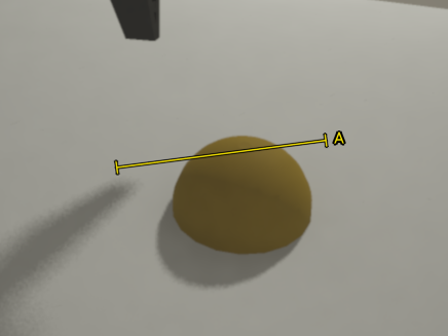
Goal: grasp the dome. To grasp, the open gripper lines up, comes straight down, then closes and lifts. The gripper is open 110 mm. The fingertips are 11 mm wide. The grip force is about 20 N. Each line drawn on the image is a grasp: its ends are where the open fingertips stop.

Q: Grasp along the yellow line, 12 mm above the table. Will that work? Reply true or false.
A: false
